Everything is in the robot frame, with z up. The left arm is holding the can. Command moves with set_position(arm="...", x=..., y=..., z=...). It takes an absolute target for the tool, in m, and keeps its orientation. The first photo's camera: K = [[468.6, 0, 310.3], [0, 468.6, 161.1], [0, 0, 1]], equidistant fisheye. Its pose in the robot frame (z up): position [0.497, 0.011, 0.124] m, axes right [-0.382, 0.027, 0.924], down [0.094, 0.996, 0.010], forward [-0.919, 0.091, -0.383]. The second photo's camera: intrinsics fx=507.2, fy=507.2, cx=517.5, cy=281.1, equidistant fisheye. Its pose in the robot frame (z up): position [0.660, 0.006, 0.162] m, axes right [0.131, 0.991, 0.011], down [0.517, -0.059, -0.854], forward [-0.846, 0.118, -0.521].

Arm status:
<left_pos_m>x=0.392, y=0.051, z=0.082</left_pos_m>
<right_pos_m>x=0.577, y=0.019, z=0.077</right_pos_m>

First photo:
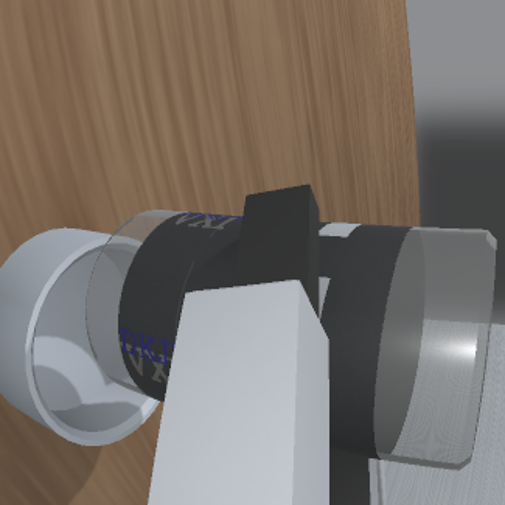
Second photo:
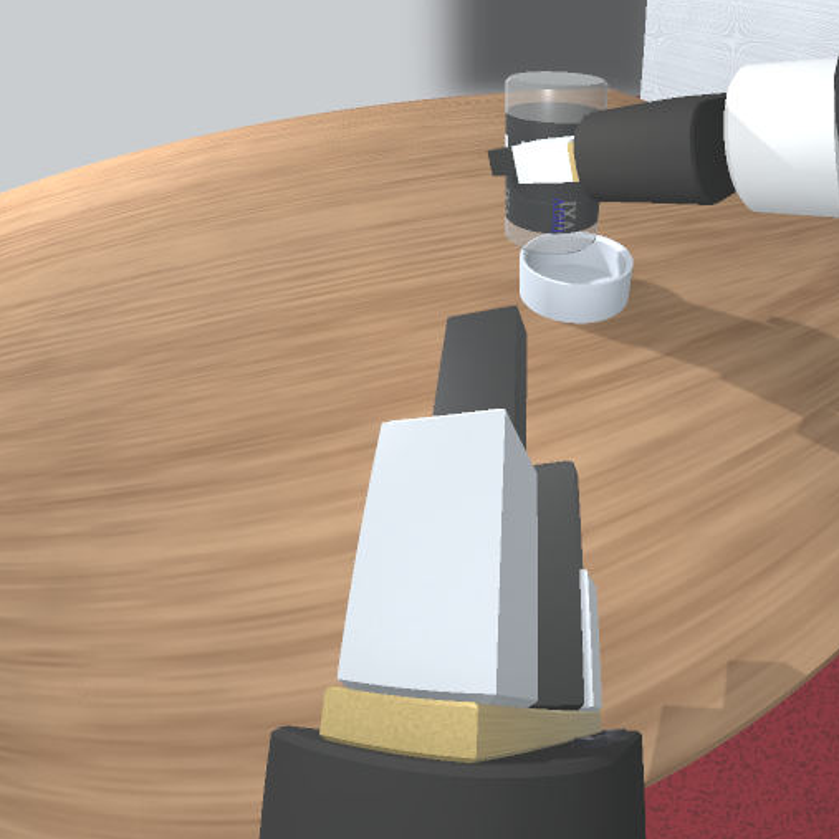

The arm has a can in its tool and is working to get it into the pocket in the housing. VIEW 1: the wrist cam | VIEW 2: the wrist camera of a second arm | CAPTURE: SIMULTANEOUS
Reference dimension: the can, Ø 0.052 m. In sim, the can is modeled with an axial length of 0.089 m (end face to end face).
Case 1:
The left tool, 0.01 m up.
set_position(arm="left", x=0.392, y=0.051, z=0.092)
